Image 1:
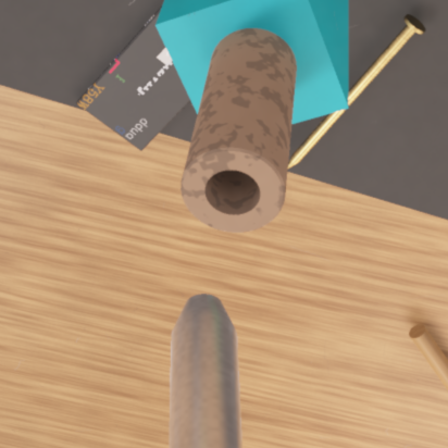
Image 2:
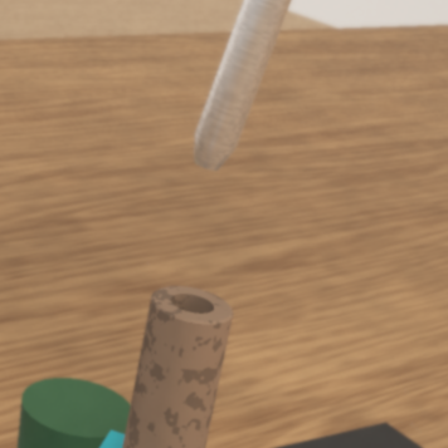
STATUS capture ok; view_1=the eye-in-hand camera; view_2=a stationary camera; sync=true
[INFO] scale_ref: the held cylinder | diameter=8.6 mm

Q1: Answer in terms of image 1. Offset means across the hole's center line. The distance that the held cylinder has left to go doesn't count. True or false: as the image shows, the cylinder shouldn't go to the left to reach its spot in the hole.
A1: True
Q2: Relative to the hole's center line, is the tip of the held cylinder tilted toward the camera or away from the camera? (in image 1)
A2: Toward
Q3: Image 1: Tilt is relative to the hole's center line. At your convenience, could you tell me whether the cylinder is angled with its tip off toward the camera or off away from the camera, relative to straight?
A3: Toward
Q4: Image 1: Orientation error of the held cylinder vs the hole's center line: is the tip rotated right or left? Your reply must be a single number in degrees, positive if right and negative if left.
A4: -8
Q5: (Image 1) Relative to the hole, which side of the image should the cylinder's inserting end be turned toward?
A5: Right
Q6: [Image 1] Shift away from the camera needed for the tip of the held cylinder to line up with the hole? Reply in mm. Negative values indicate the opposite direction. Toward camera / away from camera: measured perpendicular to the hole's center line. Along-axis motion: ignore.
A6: 2
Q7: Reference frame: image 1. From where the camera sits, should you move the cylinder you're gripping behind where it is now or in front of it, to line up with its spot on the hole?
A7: Behind
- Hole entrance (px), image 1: (232, 192)
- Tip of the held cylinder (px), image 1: (203, 306)
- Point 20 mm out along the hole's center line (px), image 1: (218, 275)
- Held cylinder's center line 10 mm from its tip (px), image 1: (204, 367)
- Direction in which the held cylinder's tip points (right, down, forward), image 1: [-0.01, -0.66, 0.75]
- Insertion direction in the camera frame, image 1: [0.12, -0.57, 0.81]
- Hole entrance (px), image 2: (192, 303)
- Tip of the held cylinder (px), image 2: (206, 165)
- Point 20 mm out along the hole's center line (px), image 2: (210, 212)
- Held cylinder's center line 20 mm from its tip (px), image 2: (240, 72)
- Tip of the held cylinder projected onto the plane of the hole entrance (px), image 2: (179, 299)
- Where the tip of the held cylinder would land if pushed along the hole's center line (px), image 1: (226, 179)
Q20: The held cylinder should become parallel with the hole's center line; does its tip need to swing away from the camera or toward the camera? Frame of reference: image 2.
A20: Away
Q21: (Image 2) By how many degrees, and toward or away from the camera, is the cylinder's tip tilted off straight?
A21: 3 degrees, toward the camera.
